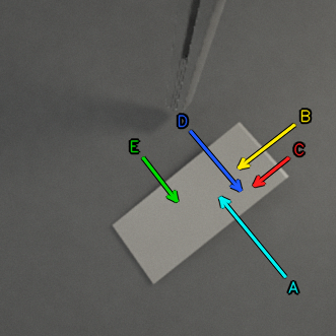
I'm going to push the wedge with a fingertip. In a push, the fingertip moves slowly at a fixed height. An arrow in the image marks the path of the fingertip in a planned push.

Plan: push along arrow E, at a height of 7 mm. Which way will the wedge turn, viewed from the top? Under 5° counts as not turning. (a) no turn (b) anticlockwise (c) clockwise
b
